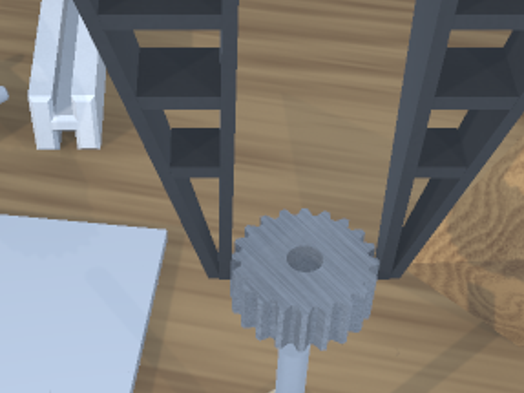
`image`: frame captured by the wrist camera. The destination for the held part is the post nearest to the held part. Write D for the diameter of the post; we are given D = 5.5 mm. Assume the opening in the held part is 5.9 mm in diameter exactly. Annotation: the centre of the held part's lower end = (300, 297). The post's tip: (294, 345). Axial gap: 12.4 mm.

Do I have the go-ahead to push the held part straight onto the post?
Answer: Yes. It's lined up and straight, so guide it straight on.
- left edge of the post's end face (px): (279, 344)
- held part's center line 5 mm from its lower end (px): (303, 276)
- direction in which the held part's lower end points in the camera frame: [0.00, 0.60, 0.80]
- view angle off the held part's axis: 43°
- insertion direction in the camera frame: [0.00, 0.60, 0.80]
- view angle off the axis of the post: 40°
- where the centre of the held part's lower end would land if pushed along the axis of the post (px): (295, 345)
